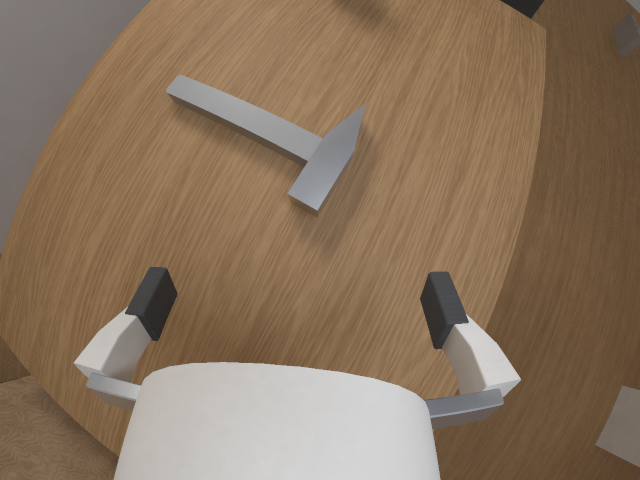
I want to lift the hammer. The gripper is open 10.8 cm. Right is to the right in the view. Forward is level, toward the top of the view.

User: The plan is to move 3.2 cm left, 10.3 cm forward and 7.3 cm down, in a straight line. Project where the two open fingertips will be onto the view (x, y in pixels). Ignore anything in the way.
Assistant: (193, 142) and (336, 138)

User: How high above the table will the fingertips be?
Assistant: 3.8 cm

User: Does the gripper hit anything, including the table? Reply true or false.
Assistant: false

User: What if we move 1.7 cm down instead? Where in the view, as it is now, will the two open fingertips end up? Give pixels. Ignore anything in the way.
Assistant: (189, 281) and (411, 285)

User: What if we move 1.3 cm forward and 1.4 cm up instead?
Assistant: (158, 248) and (435, 252)

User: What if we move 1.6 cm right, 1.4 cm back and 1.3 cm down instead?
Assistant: (216, 312) and (445, 313)

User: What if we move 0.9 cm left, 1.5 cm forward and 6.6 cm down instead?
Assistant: (207, 259) and (374, 261)

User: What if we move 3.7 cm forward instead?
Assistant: (178, 200) and (419, 201)

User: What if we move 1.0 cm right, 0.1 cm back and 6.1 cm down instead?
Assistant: (232, 284) and (405, 286)

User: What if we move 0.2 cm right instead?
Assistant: (177, 281) and (428, 285)

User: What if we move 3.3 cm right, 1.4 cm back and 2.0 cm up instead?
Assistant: (230, 324) and (515, 317)
